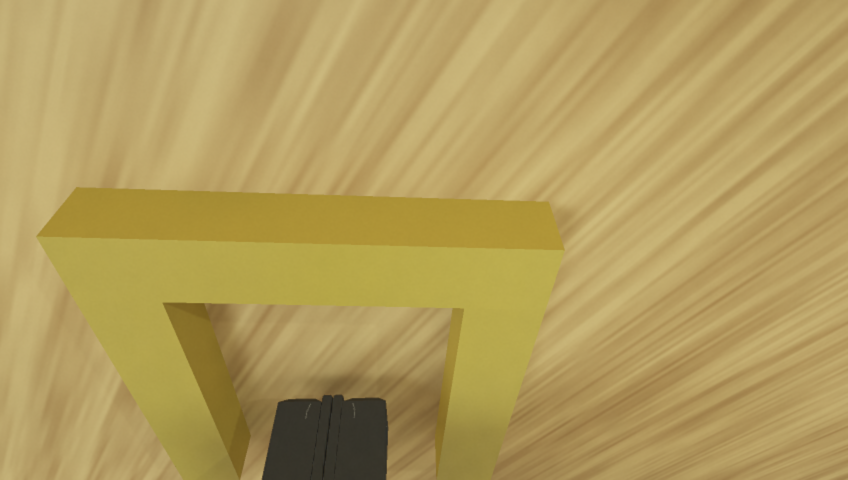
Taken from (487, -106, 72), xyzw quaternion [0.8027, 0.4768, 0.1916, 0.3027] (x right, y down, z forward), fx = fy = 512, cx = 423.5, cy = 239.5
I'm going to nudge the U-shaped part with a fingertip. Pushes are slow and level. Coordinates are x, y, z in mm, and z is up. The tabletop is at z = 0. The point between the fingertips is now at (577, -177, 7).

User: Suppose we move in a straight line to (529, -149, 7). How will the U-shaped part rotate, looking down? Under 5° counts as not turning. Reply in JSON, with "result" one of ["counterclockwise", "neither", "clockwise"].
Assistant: {"result": "neither"}
